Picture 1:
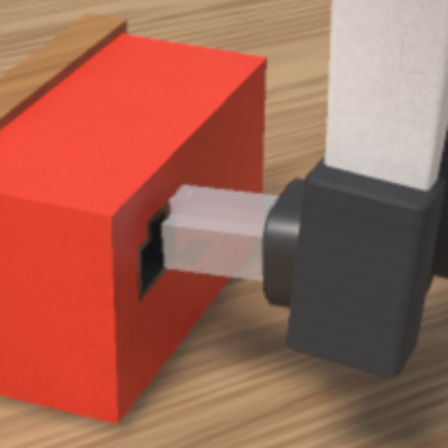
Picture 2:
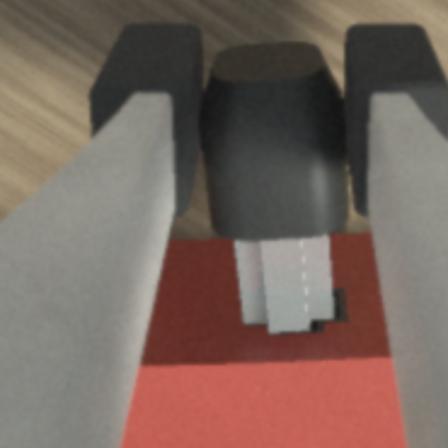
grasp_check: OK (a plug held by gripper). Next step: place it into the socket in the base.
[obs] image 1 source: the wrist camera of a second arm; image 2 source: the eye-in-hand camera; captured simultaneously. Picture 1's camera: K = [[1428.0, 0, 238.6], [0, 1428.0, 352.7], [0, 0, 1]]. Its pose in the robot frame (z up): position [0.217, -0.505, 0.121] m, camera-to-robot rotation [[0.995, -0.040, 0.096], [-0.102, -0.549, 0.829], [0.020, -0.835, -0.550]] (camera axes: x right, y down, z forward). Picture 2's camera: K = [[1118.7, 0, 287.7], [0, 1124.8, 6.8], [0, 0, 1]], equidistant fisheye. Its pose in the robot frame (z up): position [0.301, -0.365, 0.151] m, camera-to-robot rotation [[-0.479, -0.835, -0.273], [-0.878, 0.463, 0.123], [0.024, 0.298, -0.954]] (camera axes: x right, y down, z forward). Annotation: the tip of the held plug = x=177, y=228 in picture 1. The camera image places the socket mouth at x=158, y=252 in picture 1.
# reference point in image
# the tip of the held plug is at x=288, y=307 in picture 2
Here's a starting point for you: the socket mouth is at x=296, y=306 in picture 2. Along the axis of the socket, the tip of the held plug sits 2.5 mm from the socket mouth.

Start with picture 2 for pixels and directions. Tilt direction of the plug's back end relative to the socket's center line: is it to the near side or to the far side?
Near side
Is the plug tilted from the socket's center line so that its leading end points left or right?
Right
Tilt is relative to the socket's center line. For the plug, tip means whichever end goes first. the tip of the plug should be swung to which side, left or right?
left
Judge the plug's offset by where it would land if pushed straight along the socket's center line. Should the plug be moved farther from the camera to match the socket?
Yes
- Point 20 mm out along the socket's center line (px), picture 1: x=292, y=280
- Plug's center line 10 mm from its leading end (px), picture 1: x=245, y=236
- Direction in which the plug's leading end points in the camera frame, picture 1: [-0.95, -0.14, 0.29]
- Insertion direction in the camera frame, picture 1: [-0.93, -0.21, 0.29]
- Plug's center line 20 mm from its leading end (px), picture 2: x=277, y=175
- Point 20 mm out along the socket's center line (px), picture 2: x=291, y=175
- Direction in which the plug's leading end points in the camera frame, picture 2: [0.07, 0.93, 0.36]
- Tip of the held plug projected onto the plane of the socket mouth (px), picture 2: x=289, y=323
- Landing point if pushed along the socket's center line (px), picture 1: x=160, y=224
